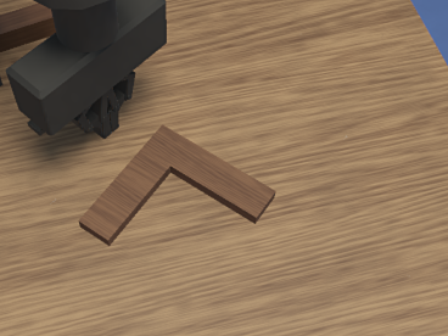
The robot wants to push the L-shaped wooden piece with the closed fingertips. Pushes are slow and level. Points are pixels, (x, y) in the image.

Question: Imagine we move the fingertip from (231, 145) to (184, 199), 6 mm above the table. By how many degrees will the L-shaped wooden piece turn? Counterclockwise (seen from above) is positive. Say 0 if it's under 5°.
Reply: -22
